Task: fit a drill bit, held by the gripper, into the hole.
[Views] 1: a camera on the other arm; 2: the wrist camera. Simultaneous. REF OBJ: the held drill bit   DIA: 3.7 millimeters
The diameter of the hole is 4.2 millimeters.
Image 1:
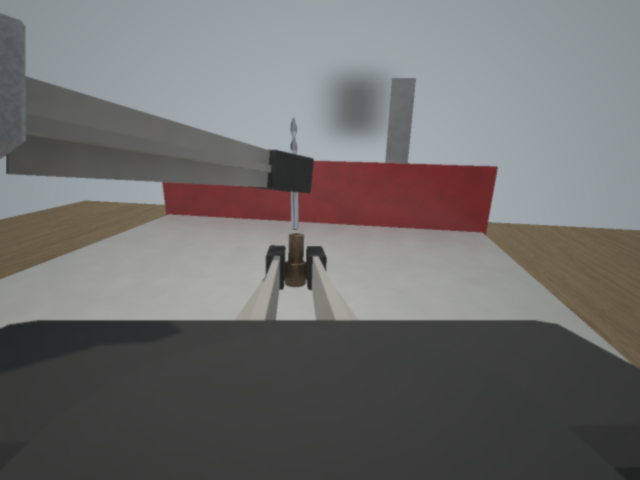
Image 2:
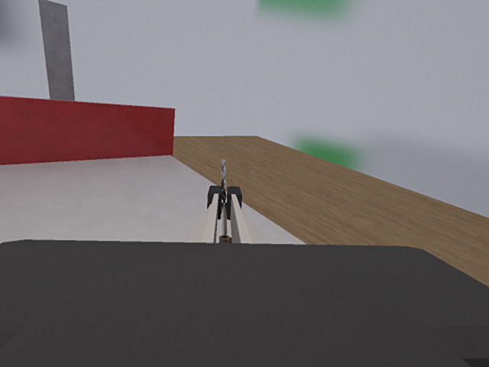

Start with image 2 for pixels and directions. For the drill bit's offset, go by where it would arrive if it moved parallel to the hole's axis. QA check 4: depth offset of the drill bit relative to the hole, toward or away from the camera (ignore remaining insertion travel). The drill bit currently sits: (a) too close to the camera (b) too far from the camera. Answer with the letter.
a
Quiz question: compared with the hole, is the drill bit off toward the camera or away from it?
Toward it
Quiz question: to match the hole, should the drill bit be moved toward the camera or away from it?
Away from it
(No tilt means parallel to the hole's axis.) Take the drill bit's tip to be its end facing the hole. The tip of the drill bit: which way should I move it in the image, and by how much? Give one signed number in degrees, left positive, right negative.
3°
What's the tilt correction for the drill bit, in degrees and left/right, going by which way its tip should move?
3° left
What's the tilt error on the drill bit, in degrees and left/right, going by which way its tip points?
3° right
